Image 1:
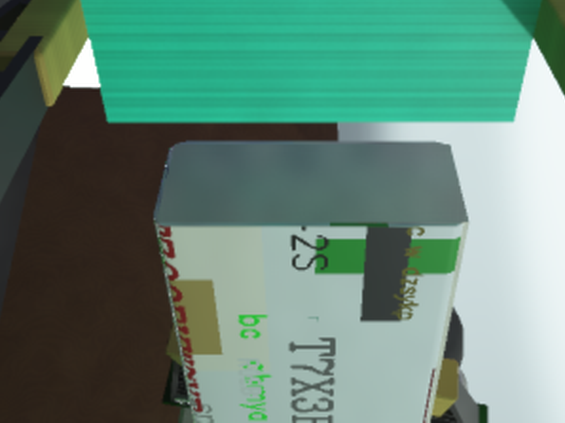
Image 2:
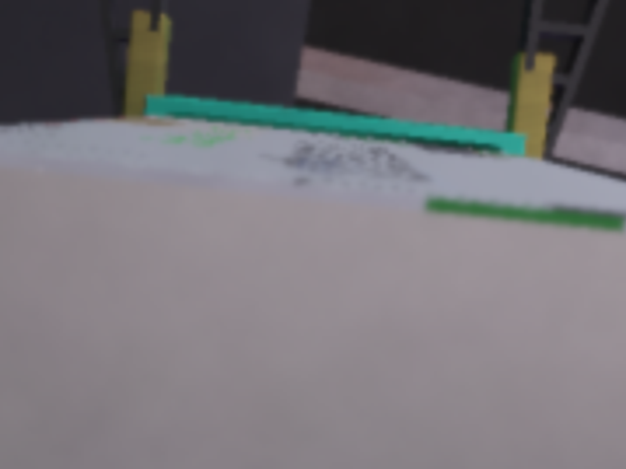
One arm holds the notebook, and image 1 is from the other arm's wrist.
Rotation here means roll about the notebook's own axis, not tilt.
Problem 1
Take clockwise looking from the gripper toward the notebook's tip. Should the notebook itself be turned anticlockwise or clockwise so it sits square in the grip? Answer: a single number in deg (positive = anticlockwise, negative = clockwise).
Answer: 9
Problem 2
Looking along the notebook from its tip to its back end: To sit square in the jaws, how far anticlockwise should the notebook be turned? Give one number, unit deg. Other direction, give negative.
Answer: -9
